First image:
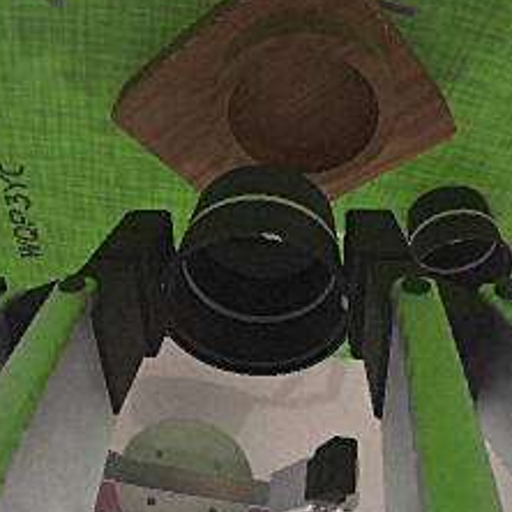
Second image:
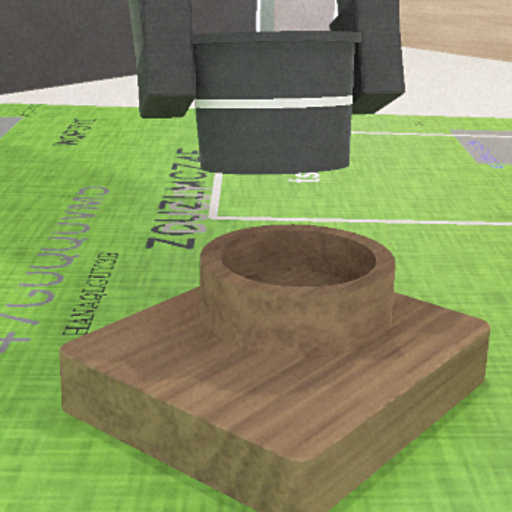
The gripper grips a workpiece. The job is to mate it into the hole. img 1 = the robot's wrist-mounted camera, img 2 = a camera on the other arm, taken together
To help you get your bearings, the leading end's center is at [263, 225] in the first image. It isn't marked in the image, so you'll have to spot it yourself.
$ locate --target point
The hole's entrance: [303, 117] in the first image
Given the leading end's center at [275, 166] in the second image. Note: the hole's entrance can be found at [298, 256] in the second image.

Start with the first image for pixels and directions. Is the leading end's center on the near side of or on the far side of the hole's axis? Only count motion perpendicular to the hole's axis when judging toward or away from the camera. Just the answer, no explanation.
Far side
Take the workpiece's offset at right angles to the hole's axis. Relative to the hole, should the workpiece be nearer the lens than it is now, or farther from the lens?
Nearer
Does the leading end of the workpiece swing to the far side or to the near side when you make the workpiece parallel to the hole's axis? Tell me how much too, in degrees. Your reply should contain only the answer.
Near side, 10°
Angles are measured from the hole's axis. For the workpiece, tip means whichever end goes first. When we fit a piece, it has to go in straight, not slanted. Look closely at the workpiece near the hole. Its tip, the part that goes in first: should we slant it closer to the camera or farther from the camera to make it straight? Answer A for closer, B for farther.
A
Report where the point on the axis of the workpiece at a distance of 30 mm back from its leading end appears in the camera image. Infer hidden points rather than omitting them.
[254, 312]
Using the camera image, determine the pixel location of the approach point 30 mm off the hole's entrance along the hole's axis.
[304, 192]
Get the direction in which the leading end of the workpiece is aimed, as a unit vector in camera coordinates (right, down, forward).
[0.01, -0.64, 0.77]
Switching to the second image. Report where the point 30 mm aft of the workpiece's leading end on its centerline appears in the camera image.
[272, 36]
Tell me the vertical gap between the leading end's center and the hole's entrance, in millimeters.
28 mm
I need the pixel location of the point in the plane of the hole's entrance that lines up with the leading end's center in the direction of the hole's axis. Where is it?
[272, 277]
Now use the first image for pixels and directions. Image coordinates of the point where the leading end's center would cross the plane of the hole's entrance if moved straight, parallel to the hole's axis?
[268, 154]
